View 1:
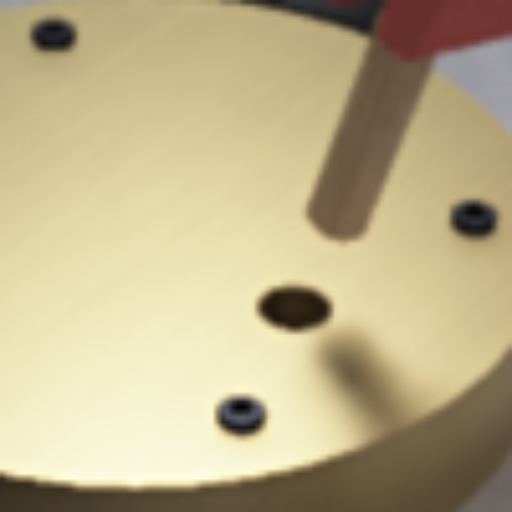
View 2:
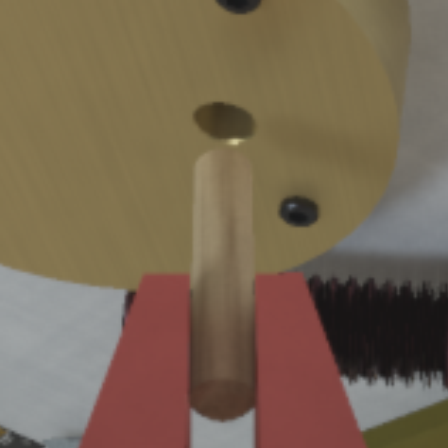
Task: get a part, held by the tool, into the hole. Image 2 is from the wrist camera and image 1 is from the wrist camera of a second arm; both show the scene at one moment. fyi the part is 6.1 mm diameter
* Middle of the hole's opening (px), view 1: (294, 307)
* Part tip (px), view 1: (333, 227)
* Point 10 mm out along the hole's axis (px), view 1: (296, 219)
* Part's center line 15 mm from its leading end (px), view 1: (386, 91)
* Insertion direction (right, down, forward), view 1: [-0.04, 0.67, 0.74]
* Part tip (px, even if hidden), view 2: (222, 164)
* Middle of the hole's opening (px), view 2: (224, 123)
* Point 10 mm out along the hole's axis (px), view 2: (208, 194)
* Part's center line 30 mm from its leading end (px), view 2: (222, 375)
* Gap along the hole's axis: 8 mm
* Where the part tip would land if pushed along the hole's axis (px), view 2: (235, 105)
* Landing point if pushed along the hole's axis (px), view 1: (330, 299)

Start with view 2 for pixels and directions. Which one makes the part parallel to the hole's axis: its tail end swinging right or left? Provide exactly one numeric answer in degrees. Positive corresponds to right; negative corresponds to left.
-8

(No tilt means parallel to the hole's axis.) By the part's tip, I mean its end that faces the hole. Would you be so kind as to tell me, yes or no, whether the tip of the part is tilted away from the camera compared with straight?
Yes

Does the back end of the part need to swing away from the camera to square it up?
Yes

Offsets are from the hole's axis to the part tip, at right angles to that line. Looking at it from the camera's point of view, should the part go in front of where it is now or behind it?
behind

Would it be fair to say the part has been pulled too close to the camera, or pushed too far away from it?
pulled

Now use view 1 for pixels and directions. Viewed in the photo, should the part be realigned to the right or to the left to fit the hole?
Left

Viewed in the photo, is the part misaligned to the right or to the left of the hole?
Right
